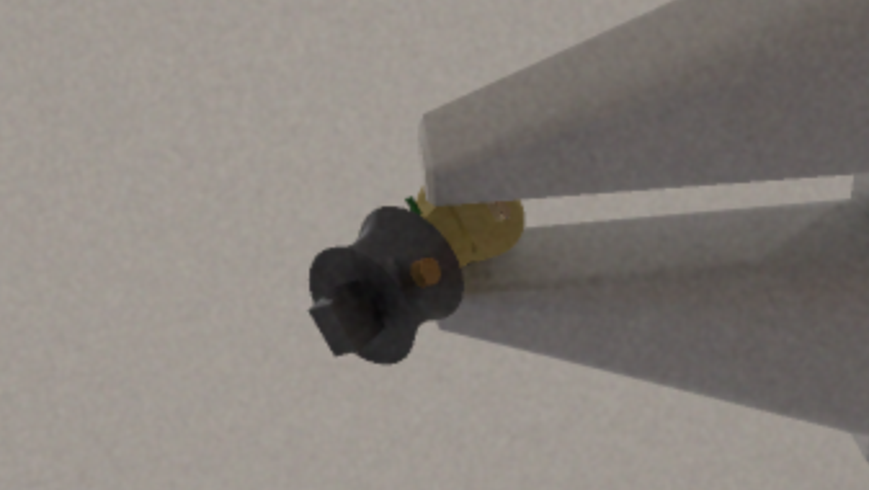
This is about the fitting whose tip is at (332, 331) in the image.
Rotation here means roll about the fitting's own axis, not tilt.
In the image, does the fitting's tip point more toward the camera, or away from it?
Toward
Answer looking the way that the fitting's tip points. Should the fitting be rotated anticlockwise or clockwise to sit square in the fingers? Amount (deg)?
32° anticlockwise
